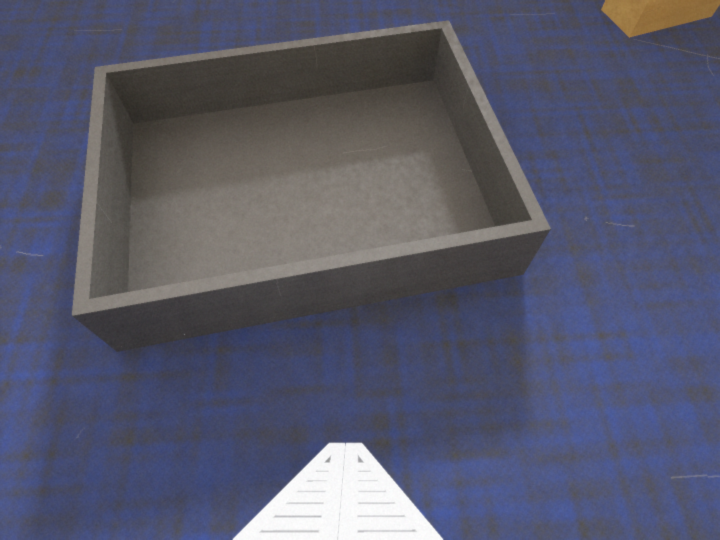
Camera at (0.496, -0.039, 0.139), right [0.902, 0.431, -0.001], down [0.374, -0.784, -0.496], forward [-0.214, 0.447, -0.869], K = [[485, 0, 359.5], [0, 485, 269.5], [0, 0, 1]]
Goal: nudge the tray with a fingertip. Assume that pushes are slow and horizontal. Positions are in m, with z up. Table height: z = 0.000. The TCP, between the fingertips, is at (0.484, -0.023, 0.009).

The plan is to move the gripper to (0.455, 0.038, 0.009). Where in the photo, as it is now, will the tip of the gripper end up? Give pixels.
(348, 233)

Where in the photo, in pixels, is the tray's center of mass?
(303, 176)

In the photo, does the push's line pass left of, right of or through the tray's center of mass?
Right of it

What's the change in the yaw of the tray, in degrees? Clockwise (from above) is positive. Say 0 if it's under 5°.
-7

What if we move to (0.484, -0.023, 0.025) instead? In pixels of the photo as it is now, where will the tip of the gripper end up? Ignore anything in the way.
(343, 447)
